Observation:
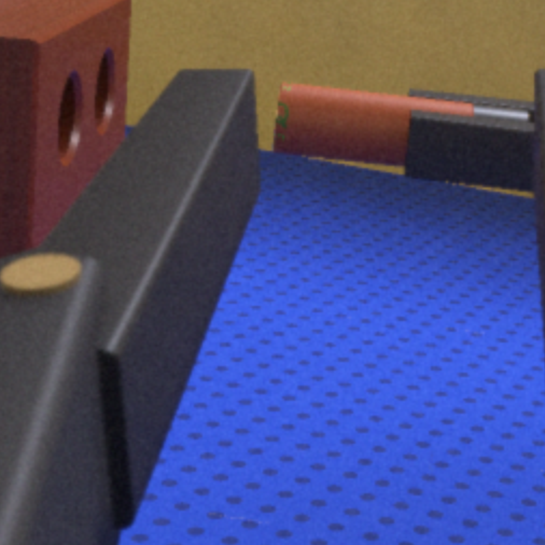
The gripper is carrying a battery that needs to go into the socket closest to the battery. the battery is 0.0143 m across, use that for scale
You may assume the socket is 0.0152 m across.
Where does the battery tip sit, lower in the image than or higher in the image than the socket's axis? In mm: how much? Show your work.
Tip at (276, 117), socket at (105, 91)
Gap along the axis ≈ 34.1 mm
Pushed straight in, it lands at (104, 102)
Its miss has a component of 11.3 px down in the image
Scale that way ≈ 5.04 px/mm
Offset = 11.3 / 5.04 = 2.2 mm
=> 2.2 mm lower
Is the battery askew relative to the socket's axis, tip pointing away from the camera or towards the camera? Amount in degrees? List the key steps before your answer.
If it were straight, the battery would be seen about 84° from end-on
It's seen about 87° from end-on
Its rear end leans 87 - 84 = 3° away from the camera, so its tip points towards the camera
=> 3° towards
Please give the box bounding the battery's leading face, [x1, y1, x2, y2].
[272, 82, 281, 153]
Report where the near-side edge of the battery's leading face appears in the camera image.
(275, 117)
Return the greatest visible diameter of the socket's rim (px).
76
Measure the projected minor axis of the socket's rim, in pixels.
17
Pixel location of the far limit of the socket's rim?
(113, 92)
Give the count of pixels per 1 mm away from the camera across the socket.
1.1
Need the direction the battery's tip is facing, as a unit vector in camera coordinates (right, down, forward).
[-0.99, -0.11, -0.09]
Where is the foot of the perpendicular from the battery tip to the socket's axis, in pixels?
(277, 106)
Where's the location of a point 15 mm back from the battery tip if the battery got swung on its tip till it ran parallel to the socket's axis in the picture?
(351, 124)
